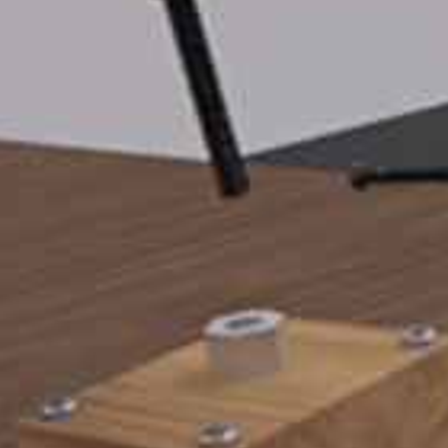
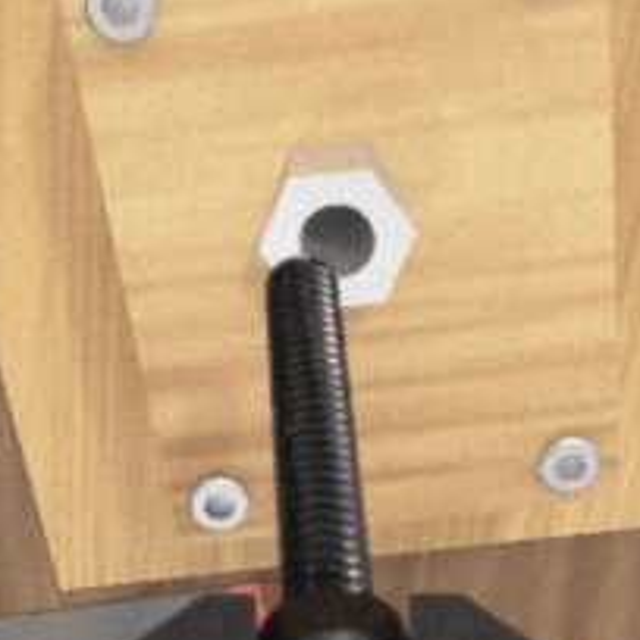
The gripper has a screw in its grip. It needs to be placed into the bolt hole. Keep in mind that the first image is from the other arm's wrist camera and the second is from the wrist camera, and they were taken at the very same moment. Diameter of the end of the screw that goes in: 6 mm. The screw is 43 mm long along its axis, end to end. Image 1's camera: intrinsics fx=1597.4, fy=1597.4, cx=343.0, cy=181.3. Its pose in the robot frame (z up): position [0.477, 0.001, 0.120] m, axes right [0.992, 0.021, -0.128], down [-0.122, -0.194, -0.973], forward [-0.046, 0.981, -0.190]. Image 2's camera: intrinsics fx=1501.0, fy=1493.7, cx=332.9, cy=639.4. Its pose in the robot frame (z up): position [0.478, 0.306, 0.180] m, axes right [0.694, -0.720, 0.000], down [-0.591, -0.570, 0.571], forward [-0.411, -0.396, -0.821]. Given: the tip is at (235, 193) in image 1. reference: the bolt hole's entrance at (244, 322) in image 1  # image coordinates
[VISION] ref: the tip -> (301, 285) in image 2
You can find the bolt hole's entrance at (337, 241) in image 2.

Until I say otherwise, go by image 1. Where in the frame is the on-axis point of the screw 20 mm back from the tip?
(205, 89)

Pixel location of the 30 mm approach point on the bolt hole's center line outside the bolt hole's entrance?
(219, 156)

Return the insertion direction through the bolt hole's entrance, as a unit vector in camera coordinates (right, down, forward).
[0.13, 0.97, 0.19]

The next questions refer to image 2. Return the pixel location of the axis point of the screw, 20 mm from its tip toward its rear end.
(314, 447)

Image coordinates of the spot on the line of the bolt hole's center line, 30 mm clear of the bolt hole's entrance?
(338, 379)

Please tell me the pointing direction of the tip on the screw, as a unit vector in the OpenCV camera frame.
[-0.06, -0.73, 0.68]

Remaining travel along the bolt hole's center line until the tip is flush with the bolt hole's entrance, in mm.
22 mm

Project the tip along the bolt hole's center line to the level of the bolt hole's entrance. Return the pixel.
(305, 194)

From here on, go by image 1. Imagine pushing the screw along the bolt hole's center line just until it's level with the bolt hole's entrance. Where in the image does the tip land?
(253, 314)

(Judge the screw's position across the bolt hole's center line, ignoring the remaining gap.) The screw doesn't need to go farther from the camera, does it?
No, it doesn't.

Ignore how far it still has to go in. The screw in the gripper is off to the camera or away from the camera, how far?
Away from the camera, 5 mm.

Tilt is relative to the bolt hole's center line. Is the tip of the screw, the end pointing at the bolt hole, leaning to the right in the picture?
Yes

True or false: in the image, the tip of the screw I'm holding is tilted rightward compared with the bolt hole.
True

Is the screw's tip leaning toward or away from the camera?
It's leaning away from the camera.
